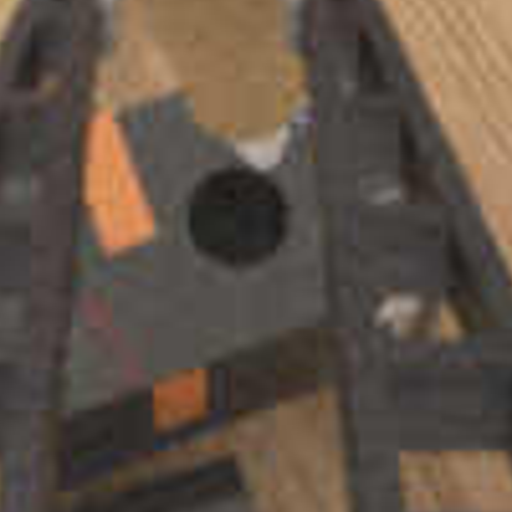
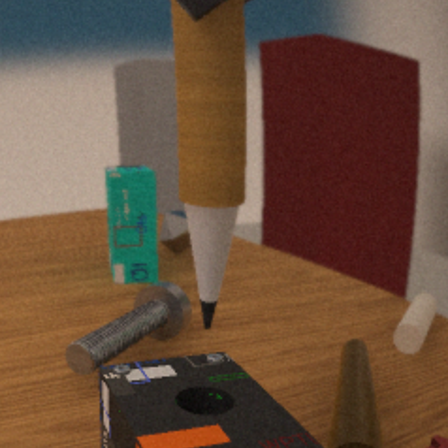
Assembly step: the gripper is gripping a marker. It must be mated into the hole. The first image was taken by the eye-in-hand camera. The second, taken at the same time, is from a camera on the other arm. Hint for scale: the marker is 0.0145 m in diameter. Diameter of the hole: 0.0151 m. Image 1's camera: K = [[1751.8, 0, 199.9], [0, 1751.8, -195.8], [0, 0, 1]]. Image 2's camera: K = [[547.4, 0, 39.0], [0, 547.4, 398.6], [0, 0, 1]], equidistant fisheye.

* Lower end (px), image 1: [270, 173]
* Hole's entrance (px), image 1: [237, 216]
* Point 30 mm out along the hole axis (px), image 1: [242, 141]
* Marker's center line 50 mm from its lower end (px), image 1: [228, 24]
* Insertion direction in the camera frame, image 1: [0.00, 0.52, 0.85]
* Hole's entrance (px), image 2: [204, 400]
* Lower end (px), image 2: [207, 328]
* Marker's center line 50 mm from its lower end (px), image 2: [211, 118]
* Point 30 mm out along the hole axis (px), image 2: [210, 283]
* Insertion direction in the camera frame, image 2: [0.08, 0.88, 0.46]
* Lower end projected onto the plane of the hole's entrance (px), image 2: [203, 392]
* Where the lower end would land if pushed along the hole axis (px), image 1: [266, 214]
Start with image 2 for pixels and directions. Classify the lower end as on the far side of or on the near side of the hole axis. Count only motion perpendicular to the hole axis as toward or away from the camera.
Far side
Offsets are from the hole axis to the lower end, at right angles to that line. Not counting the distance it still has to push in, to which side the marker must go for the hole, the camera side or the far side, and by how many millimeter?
To the camera side, 4 mm.
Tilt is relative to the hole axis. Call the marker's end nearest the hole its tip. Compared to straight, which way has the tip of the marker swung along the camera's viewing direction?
Away from the camera
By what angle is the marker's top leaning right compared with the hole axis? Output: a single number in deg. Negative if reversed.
1.0
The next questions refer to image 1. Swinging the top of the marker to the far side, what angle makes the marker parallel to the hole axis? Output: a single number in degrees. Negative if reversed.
1.2
